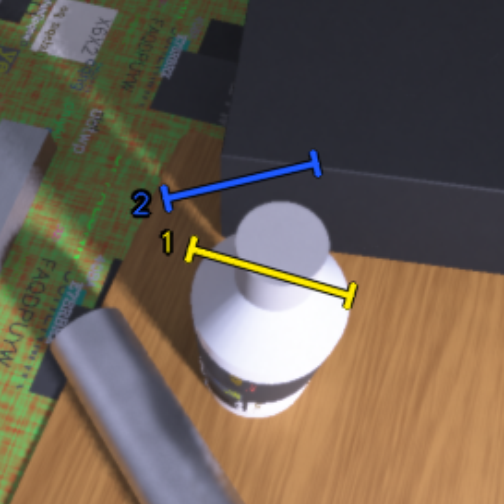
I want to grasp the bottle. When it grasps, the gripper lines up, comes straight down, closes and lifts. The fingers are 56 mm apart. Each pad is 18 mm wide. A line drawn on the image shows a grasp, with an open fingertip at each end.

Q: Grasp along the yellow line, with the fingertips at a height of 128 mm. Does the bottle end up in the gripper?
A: Yes
